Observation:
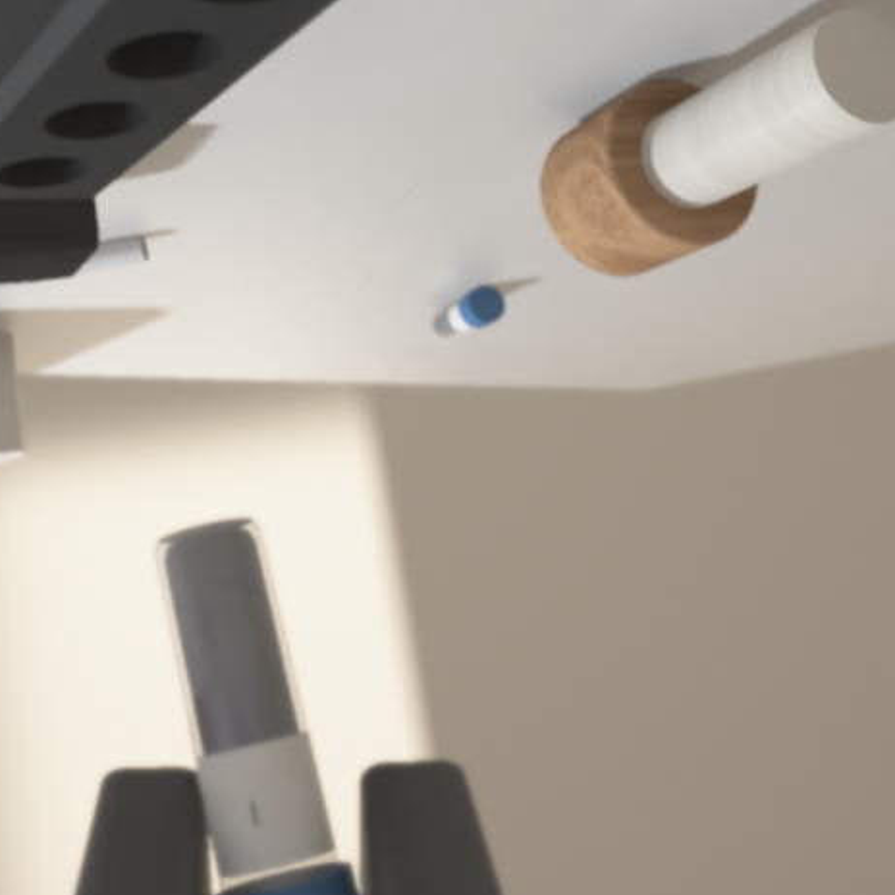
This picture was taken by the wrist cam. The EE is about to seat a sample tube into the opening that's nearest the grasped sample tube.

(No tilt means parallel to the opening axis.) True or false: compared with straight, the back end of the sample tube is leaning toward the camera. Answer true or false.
true
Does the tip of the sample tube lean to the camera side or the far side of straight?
It leans to the far side, by 7.7°.
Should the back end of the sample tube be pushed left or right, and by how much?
Left, 4.6°
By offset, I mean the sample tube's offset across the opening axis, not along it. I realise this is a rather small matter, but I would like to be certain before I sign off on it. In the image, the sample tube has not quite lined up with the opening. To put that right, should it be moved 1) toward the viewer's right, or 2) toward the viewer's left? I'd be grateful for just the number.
1
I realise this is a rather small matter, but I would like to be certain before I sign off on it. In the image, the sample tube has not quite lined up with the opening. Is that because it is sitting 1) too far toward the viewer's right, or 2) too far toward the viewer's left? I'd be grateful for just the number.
2
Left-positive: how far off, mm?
2 mm
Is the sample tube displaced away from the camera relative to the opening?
Yes
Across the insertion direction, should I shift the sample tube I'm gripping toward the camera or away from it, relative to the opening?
I should shift it toward the camera.
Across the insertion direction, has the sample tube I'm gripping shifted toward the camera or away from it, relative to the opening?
It has shifted away from the camera.
